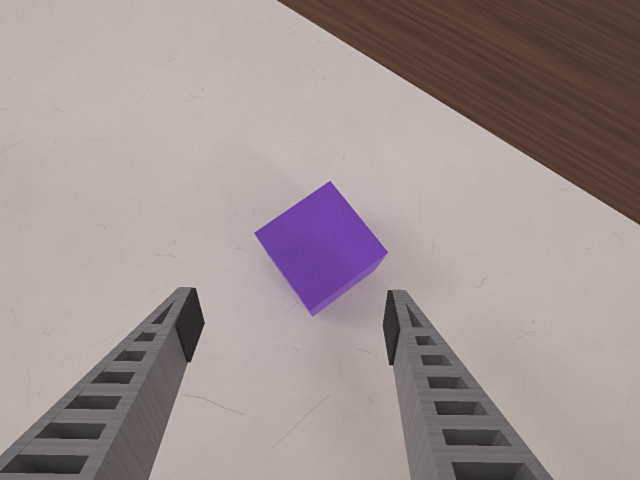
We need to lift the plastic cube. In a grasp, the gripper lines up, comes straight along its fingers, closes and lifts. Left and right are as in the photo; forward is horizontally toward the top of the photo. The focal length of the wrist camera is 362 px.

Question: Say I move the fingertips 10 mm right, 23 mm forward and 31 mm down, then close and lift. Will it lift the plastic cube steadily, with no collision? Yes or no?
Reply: Yes
